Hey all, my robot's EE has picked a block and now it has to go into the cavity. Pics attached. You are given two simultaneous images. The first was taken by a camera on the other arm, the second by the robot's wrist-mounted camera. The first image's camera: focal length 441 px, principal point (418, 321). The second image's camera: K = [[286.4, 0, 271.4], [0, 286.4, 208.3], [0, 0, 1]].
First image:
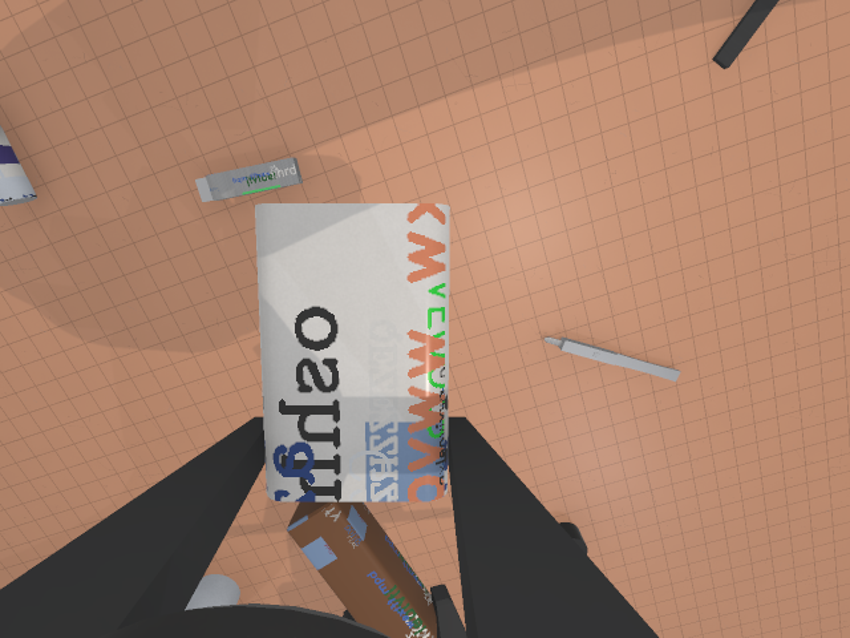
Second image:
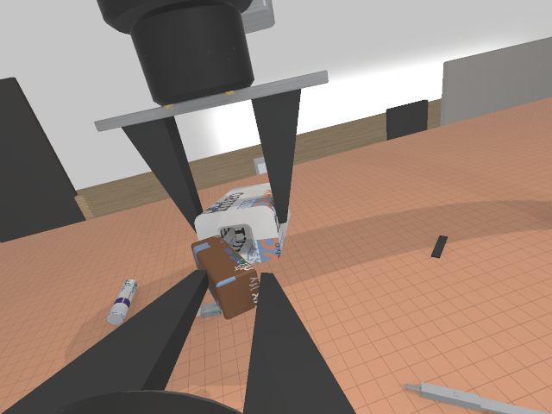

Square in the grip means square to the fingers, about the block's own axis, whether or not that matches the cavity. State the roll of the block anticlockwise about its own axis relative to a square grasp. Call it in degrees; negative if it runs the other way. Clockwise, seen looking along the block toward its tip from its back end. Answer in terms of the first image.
14

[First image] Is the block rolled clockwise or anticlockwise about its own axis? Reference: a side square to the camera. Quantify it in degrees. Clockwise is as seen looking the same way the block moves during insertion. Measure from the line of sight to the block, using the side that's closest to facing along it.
28 deg anticlockwise

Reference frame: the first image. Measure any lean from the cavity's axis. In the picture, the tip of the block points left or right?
left

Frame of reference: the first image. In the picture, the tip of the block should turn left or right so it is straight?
right

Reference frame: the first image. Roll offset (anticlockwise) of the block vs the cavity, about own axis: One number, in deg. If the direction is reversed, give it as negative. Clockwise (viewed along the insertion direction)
1

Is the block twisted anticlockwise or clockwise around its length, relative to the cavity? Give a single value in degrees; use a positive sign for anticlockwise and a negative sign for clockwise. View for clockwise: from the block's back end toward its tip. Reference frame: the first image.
1
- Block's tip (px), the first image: (315, 499)
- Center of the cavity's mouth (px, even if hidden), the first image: (360, 467)
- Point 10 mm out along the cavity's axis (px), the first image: (360, 497)
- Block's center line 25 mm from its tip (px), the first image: (359, 558)
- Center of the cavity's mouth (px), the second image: (236, 242)
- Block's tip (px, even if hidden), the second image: (208, 252)
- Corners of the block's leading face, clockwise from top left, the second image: (191, 244), (218, 235), (225, 259), (198, 269)
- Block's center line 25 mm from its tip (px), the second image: (220, 267)
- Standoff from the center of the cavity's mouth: 10.9 mm
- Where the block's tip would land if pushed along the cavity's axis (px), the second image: (214, 245)
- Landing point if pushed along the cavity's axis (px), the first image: (314, 467)
